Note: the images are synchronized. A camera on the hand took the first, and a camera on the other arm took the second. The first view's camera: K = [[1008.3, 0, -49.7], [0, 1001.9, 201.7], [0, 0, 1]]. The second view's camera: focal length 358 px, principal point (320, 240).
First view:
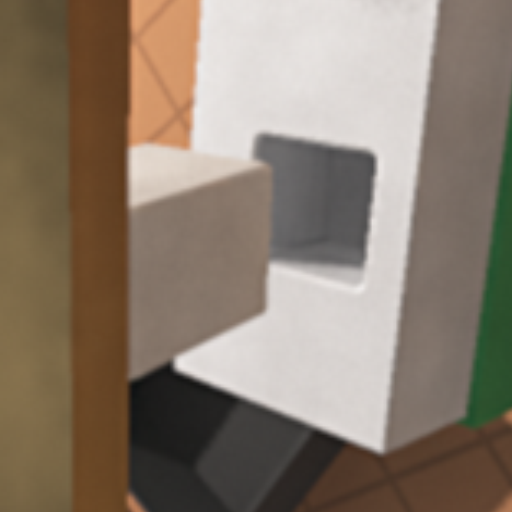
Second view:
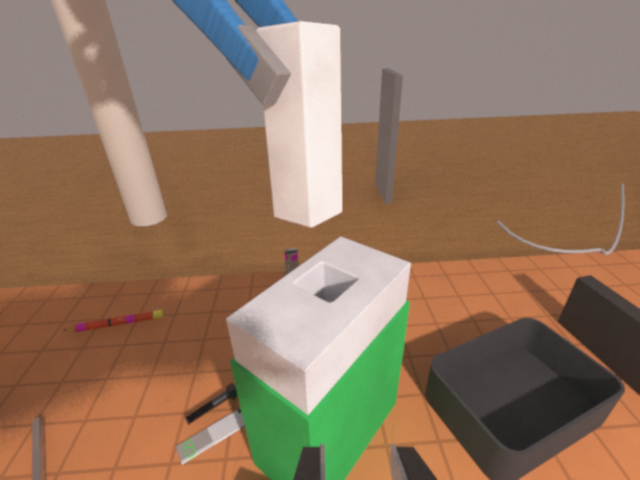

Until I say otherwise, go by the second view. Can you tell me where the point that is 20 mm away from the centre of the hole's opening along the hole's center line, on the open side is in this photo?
(325, 253)

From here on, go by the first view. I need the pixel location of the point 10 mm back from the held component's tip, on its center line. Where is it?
(172, 237)

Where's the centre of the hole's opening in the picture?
(306, 209)

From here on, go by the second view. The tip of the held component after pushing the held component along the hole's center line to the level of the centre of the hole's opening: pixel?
(311, 278)

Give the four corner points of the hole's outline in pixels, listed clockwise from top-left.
(292, 283), (322, 261), (358, 277), (330, 302)

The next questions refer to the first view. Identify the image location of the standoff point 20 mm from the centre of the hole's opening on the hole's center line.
(248, 220)

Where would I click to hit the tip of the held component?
(205, 225)

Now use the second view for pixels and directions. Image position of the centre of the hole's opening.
(326, 280)

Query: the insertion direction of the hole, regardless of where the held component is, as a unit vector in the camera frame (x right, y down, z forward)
[0.03, 0.85, 0.53]

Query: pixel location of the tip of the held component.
(308, 215)

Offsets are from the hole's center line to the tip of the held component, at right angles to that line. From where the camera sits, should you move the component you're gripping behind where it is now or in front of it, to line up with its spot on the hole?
In front

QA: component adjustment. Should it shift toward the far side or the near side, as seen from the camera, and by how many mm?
Near side, 2.5 mm

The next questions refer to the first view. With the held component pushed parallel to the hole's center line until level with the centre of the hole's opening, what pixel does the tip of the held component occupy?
(344, 199)

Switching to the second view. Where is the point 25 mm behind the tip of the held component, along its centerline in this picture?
(306, 171)

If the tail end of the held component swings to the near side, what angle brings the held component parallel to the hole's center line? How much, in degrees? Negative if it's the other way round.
6.6

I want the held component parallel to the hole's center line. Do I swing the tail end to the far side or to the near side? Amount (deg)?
6.6° to the near side

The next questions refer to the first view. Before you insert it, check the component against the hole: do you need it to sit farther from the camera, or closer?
Farther

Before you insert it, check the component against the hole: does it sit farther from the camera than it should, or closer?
Closer
